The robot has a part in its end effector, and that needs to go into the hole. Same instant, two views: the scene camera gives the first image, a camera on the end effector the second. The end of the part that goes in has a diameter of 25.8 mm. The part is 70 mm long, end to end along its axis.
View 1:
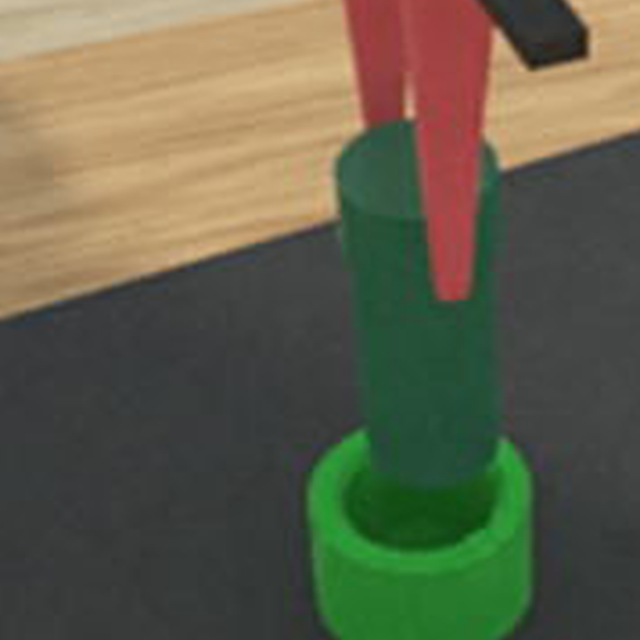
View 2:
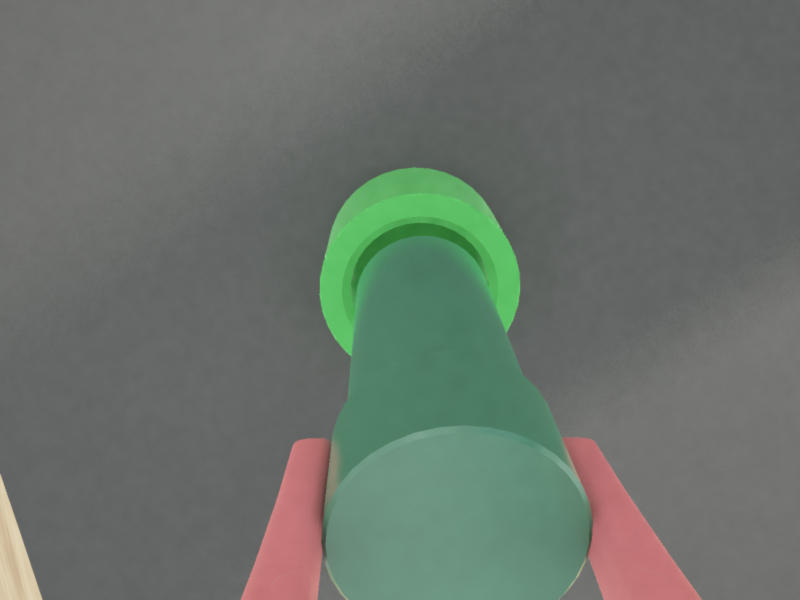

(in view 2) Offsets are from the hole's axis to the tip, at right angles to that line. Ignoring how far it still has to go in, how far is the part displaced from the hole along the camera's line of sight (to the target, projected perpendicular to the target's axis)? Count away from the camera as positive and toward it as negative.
-3.4 mm

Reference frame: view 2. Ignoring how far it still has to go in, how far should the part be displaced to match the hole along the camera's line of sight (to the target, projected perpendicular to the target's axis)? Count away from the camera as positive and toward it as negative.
+3.4 mm

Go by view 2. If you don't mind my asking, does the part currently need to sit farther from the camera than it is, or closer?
farther
